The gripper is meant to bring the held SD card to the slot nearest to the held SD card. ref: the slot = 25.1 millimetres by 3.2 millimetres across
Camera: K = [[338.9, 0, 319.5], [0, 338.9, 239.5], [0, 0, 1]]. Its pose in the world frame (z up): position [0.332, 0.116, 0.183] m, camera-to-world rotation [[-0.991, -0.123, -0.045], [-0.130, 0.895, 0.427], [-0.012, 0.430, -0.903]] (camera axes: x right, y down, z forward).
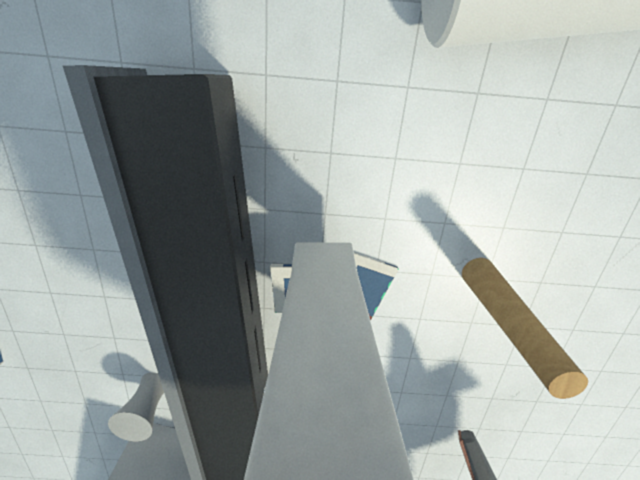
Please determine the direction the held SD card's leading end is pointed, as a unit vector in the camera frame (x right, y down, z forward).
[-1.00, 0.00, 0.00]

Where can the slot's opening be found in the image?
(249, 287)

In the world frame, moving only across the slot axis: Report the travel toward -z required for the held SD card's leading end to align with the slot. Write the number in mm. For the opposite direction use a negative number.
5.1

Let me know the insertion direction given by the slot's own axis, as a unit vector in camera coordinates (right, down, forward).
[-1.00, 0.02, 0.02]

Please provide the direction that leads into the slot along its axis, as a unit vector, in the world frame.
[0.99, 0.15, 0.00]

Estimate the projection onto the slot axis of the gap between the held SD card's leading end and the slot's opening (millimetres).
10.8 mm

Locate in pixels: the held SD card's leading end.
(272, 289)

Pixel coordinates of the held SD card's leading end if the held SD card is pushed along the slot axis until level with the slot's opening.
(246, 290)

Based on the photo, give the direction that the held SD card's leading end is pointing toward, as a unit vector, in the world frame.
[0.99, 0.13, 0.01]

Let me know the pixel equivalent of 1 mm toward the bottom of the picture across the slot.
2.4

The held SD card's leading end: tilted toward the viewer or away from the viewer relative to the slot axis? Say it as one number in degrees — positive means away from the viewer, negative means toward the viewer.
-1

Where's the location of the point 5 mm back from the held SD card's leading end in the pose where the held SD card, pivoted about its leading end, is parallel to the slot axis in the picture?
(285, 289)
